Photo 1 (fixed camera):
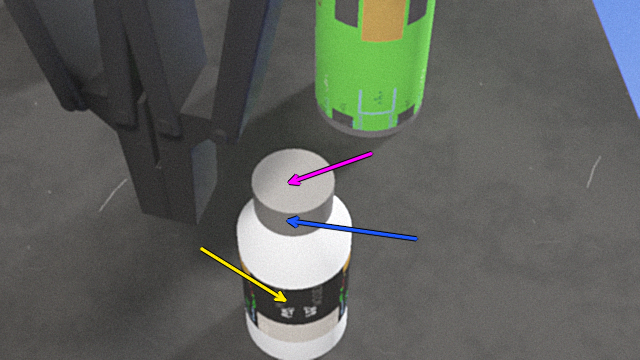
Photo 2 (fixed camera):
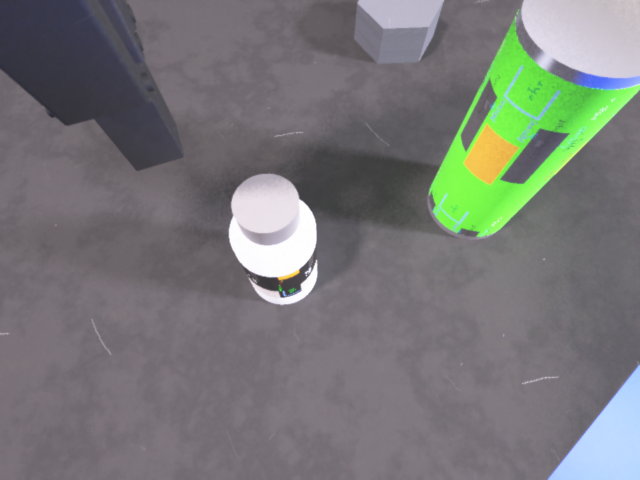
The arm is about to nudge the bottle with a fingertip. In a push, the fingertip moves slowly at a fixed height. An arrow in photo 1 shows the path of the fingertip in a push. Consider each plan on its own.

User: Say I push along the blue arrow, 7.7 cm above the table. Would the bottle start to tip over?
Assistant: Yes

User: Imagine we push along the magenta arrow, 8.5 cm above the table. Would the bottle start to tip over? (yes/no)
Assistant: yes

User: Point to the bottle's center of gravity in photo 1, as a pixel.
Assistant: (295, 262)
